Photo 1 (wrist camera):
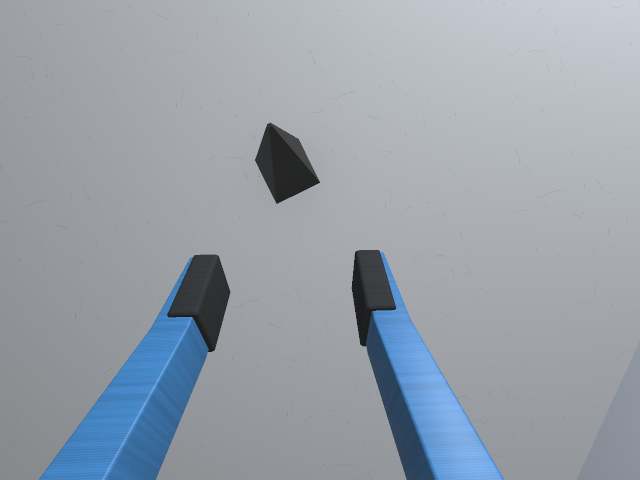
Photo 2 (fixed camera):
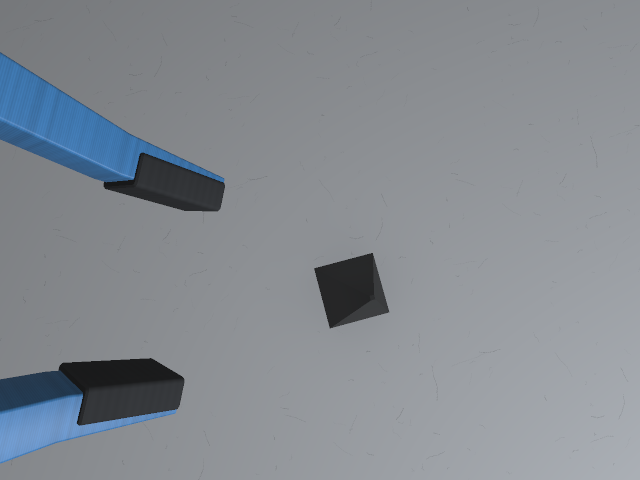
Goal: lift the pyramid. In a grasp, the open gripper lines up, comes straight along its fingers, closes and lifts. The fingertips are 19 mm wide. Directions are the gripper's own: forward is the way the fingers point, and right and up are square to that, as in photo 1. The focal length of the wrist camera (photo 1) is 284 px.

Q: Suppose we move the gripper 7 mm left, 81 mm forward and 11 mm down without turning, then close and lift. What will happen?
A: It slips out as the fingers close.

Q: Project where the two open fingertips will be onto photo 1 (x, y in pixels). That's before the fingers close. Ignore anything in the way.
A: [247, 192] and [325, 190]

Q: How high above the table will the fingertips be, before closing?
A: 14 mm

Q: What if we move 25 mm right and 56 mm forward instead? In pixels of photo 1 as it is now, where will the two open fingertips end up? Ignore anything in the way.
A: [296, 196] and [387, 194]

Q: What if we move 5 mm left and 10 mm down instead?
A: [217, 291] and [338, 287]

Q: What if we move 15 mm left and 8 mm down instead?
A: [191, 288] and [313, 284]

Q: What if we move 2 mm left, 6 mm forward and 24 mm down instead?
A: [235, 300] and [343, 297]

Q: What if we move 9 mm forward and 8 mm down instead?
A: [234, 272] and [349, 268]

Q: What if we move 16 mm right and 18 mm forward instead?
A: [272, 243] and [384, 240]

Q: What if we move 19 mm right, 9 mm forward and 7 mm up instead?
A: [275, 243] and [399, 239]

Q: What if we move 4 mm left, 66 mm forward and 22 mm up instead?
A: [236, 150] and [332, 148]
